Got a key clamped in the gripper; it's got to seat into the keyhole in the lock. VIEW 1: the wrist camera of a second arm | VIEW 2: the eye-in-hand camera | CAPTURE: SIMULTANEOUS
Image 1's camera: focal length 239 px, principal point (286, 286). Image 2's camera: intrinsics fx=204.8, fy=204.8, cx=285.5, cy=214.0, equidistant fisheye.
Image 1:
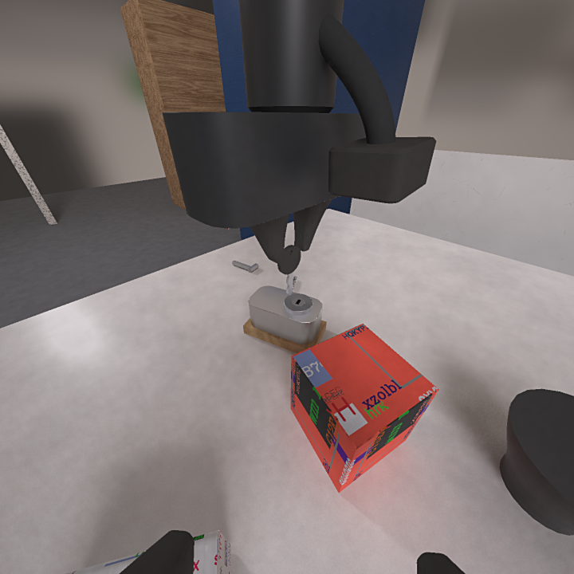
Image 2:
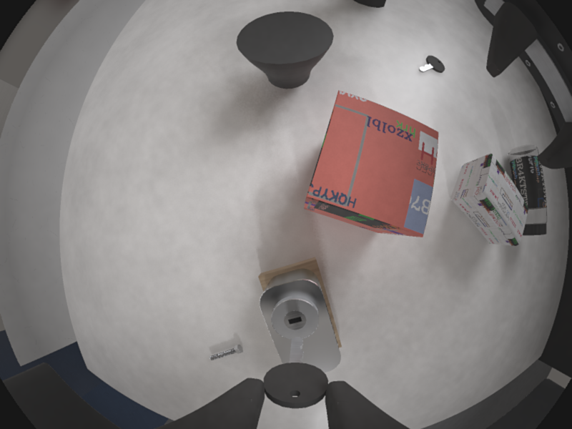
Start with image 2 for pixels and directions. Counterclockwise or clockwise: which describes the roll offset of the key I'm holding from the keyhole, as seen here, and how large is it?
Clockwise, 18.3°.
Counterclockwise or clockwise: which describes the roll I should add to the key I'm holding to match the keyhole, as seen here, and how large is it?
Counterclockwise, 18.3°.
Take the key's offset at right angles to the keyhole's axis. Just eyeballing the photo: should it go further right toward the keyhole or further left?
It should go further left.
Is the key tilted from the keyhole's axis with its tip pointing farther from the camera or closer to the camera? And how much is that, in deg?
0.0°
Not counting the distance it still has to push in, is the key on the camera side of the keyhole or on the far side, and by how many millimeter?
On the far side, 10 mm.
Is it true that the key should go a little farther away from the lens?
No
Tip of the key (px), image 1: (289, 294)
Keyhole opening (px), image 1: (298, 301)
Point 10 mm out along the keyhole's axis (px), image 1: (298, 293)
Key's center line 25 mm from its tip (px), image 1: (289, 273)
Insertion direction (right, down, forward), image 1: [0.00, 0.81, 0.58]
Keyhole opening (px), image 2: (295, 320)
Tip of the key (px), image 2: (297, 339)
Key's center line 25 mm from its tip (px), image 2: (296, 364)
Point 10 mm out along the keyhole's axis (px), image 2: (294, 328)
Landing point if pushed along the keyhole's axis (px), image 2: (298, 334)
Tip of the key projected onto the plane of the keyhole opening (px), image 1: (289, 298)
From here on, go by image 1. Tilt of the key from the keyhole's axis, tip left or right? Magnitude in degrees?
0.0°
